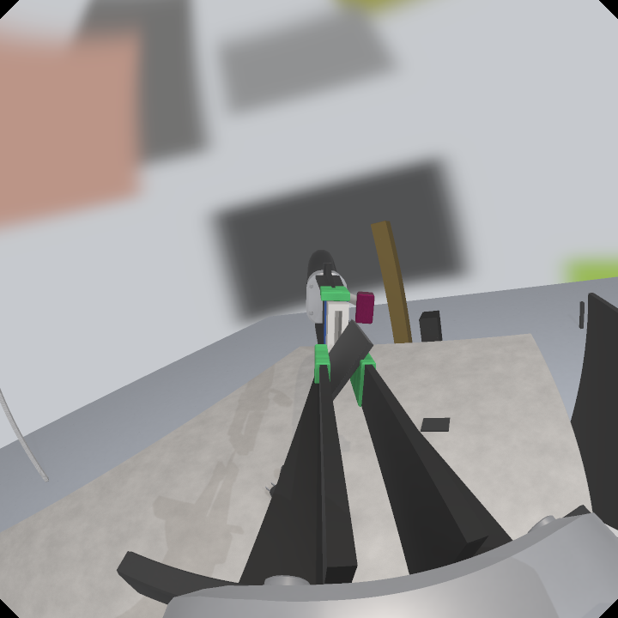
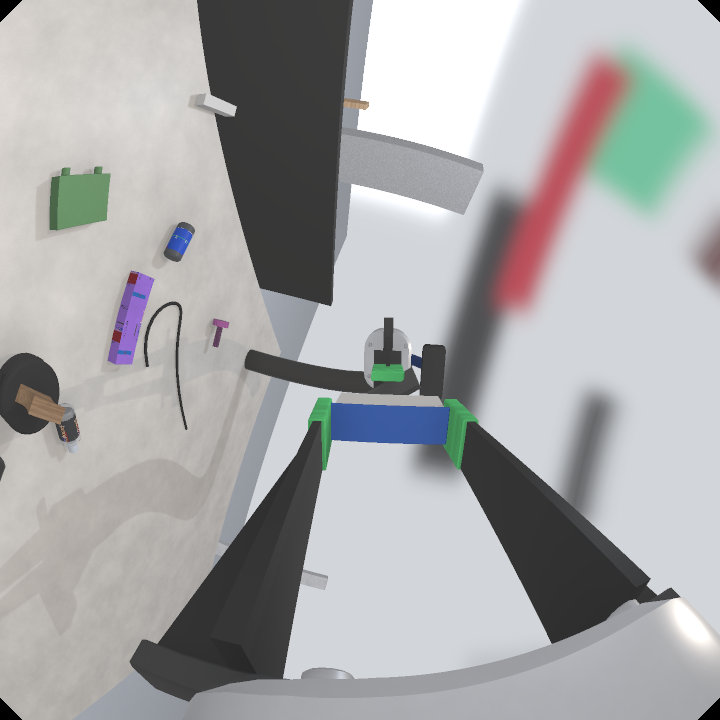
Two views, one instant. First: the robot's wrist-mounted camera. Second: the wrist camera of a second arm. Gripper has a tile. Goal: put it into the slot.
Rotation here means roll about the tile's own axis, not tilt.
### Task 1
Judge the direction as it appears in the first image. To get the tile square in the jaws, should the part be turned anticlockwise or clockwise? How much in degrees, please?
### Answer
32° anticlockwise
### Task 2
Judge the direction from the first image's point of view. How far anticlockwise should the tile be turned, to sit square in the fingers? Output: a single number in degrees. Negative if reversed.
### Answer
32
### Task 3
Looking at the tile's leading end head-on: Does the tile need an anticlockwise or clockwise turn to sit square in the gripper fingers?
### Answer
clockwise
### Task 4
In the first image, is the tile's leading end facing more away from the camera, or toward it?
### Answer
away
